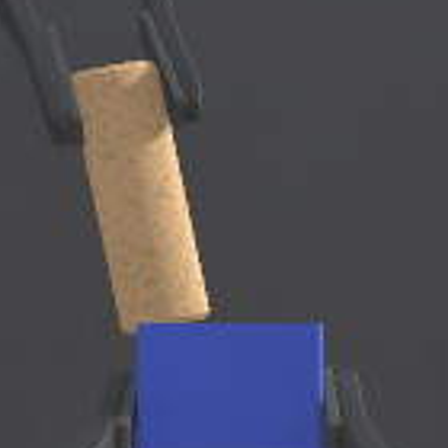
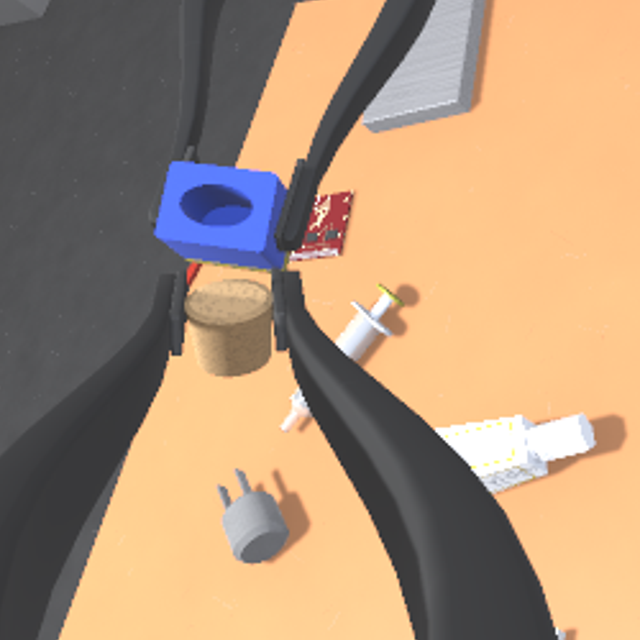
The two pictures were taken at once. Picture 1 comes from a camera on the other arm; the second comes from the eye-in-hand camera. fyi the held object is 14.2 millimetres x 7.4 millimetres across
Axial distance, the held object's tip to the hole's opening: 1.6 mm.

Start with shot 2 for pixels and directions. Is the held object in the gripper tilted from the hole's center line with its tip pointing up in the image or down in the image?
down
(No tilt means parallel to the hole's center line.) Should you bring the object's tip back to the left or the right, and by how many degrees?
The right, 13.1°
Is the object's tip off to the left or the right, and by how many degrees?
The left, 13.1°
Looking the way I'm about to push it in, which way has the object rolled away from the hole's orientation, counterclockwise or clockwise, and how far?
Counterclockwise, 18.6°.
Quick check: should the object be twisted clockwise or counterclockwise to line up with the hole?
clockwise
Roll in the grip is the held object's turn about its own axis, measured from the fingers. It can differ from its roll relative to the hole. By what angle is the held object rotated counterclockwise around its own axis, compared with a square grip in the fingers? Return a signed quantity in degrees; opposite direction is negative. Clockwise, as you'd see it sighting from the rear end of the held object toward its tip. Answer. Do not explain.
5.0
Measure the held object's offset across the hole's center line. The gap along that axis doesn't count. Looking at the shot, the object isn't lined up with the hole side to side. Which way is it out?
Right
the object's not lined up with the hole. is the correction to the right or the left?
to the left
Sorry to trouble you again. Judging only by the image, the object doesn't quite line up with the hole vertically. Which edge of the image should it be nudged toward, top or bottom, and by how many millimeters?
Top, 32 mm
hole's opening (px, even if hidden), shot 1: (231, 326)
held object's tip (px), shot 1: (167, 326)
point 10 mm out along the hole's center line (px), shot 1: (232, 251)
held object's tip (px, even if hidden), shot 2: (234, 358)
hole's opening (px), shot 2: (215, 205)
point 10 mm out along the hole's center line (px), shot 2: (202, 191)
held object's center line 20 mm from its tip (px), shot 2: (231, 332)
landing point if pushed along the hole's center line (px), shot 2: (236, 359)
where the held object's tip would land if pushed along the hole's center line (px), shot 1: (167, 336)
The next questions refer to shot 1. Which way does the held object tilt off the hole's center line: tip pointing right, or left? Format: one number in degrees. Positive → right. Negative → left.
12.3
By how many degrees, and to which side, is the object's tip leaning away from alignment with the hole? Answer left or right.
12.3 degrees, right
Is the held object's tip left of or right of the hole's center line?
left
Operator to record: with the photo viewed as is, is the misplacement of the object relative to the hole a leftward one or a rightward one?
Leftward
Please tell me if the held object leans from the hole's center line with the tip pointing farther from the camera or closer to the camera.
farther
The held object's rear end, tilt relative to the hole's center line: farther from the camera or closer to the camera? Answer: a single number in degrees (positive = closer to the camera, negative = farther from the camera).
6.8
